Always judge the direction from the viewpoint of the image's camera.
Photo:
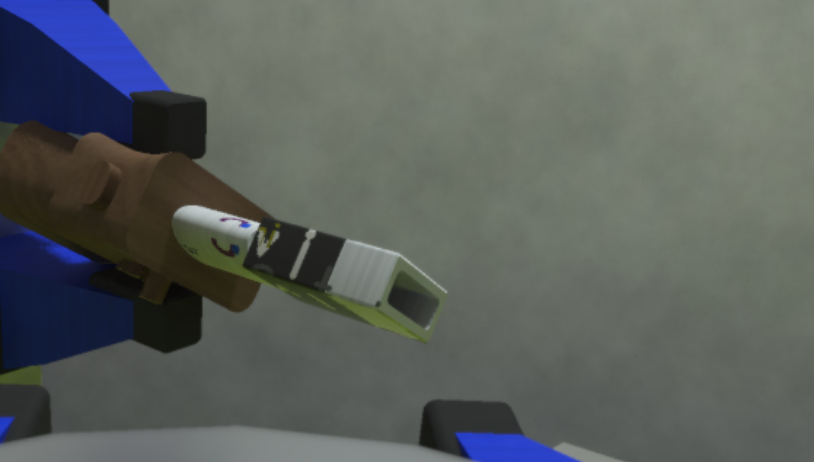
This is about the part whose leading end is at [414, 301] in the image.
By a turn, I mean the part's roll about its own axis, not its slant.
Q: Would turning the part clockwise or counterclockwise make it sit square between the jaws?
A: Counterclockwise
